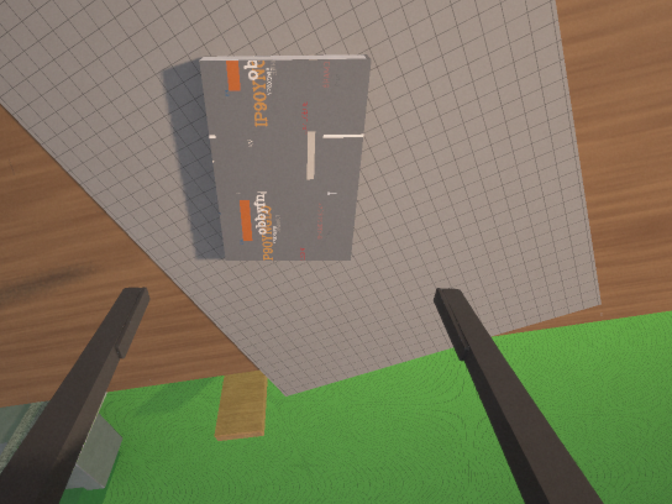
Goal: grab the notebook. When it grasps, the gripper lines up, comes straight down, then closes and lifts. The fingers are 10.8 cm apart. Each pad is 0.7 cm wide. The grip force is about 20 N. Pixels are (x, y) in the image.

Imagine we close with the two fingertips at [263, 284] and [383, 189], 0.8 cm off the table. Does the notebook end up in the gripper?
No.
